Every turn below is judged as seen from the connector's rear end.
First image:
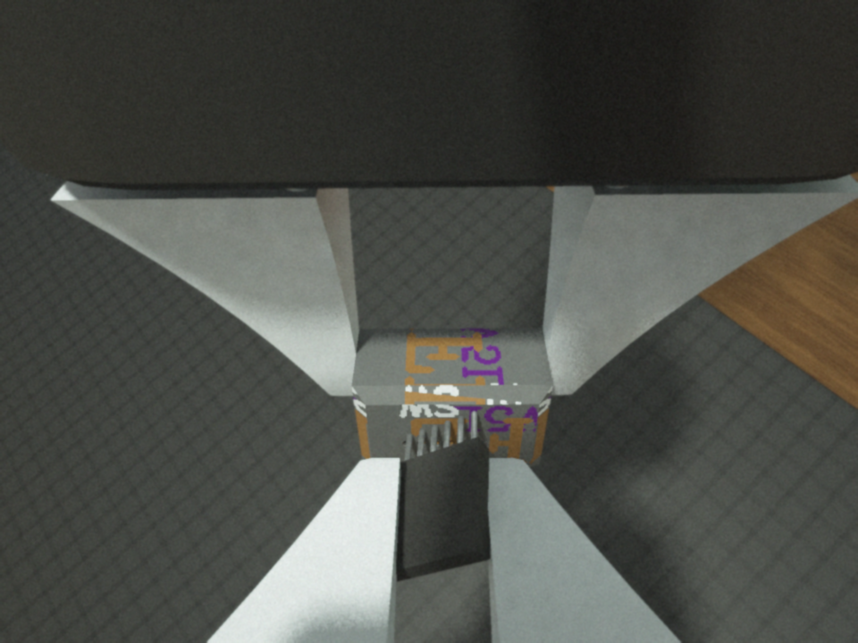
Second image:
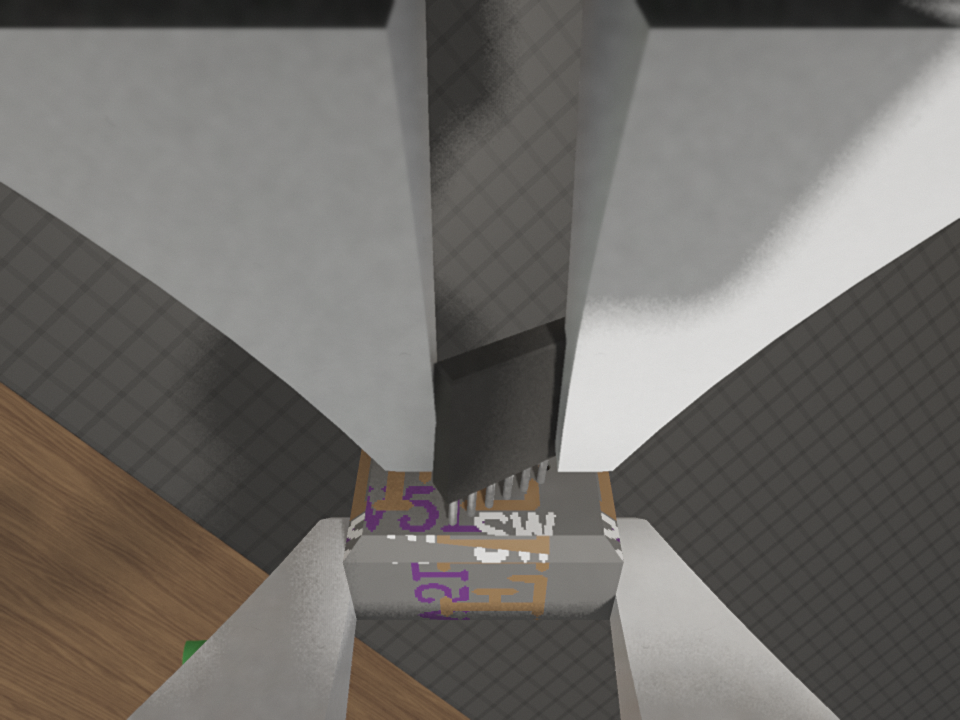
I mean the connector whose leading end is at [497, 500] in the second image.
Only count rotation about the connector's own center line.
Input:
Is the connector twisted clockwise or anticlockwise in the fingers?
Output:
anticlockwise
